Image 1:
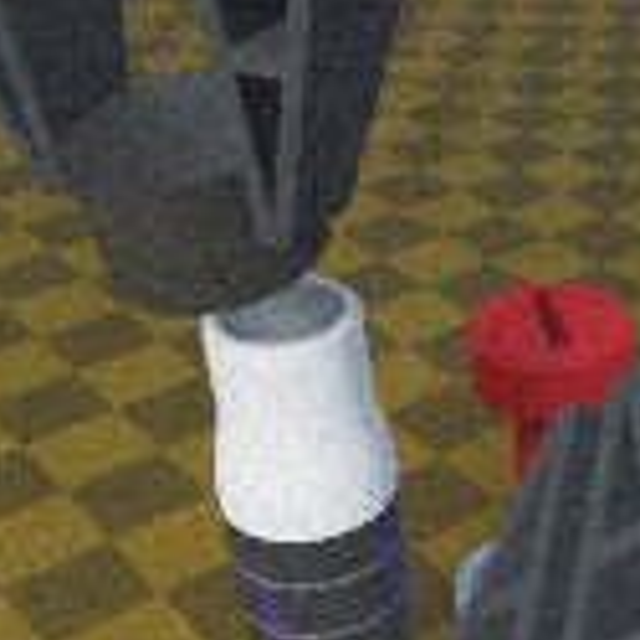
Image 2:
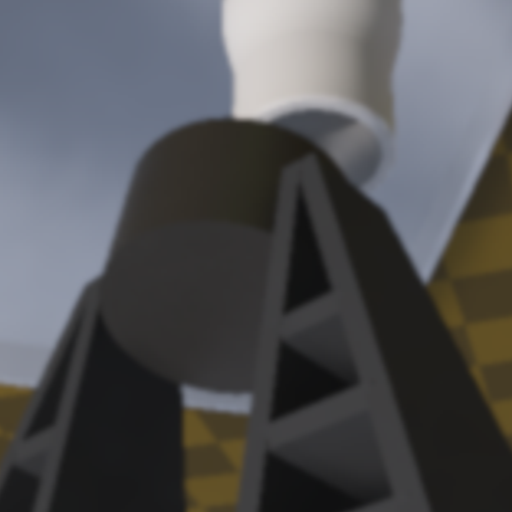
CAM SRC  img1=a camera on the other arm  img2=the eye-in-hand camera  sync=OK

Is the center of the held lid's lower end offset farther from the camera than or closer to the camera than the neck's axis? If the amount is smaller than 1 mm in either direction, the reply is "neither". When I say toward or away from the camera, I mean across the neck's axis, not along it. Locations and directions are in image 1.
closer

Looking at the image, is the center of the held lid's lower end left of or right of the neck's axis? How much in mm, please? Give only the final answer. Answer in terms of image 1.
left, 5.9 mm

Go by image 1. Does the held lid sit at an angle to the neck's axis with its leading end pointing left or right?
right

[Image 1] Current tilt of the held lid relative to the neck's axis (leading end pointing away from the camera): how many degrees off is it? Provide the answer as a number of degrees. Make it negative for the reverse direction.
6.5

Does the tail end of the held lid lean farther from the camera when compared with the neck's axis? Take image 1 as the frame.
no
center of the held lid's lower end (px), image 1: (222, 251)
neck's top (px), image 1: (281, 311)
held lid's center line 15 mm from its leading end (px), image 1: (183, 143)
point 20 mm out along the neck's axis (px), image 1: (259, 172)
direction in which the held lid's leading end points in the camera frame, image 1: [0.07, 0.74, 0.67]
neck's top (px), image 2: (314, 156)
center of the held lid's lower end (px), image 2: (242, 206)
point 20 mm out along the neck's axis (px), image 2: (315, 283)
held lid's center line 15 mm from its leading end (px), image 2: (223, 300)
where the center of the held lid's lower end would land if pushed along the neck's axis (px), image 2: (246, 116)
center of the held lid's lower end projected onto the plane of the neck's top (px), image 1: (241, 352)
